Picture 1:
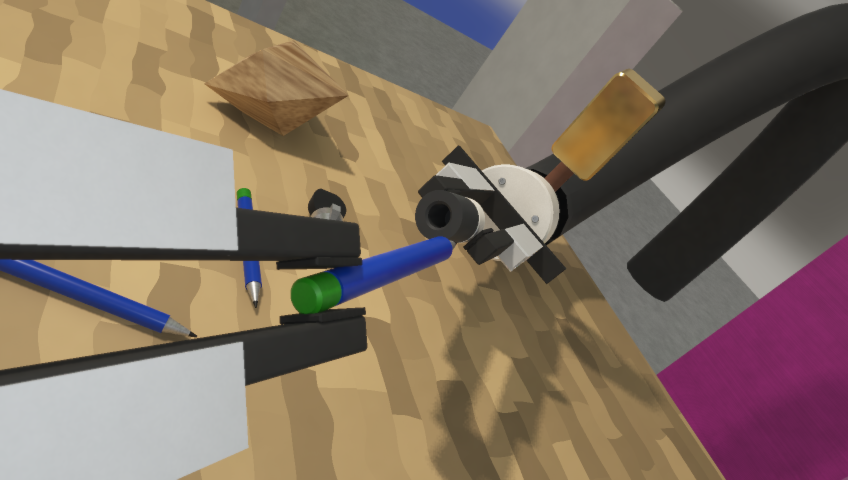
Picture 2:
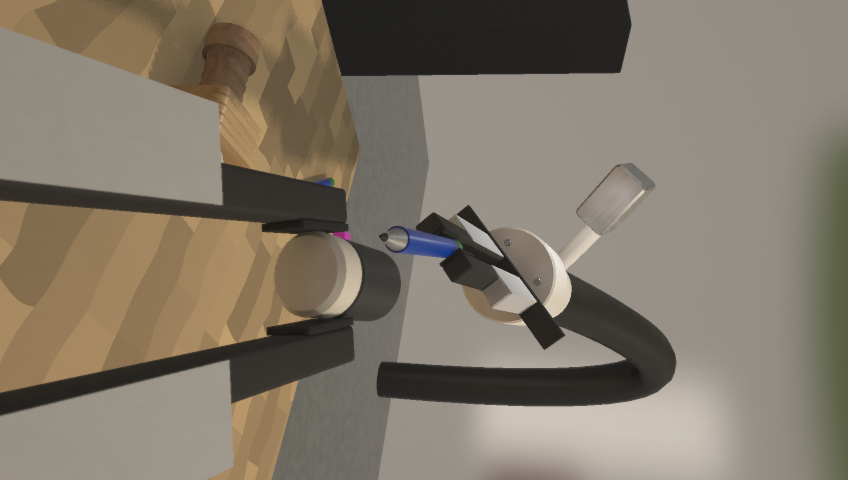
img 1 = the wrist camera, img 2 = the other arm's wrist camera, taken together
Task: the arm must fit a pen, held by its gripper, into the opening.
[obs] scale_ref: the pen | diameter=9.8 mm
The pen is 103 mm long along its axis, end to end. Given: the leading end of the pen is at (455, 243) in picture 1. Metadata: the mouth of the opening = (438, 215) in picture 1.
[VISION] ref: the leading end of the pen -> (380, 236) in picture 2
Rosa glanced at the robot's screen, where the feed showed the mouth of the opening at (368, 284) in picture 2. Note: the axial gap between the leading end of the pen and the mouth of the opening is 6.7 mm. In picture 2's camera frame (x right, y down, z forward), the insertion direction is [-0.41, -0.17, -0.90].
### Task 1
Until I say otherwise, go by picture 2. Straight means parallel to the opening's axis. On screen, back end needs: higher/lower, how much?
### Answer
Lower, 4.7°
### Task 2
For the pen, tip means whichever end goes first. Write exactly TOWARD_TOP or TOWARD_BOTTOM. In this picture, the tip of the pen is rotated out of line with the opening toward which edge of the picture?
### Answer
TOWARD_BOTTOM
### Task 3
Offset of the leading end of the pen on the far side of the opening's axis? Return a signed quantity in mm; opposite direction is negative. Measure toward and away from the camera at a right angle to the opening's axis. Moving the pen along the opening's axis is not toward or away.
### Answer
4.6
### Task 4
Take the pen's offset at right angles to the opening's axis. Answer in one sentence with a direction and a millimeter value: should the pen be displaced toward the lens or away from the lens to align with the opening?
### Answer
It should be displaced 4.6 mm toward the lens.
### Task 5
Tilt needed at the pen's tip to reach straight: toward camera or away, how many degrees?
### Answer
Away, 8.1°
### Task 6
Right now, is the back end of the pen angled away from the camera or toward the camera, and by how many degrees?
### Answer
Away from the camera, 8.1 degrees
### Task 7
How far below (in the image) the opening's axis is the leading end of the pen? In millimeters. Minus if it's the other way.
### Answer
-16.0
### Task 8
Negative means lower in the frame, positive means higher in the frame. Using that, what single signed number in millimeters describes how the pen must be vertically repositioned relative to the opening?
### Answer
-16.0 mm
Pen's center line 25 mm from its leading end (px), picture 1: (432, 251)
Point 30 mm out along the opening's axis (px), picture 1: (408, 209)
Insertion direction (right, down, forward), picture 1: [0.42, 0.03, 0.91]
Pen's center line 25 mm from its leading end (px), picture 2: (404, 240)
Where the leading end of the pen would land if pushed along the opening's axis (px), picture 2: (370, 232)
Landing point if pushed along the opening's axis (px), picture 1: (461, 243)
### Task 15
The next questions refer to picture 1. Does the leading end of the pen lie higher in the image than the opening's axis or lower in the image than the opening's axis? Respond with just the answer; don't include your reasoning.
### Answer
Lower
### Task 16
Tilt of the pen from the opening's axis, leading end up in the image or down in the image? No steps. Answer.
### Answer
Up
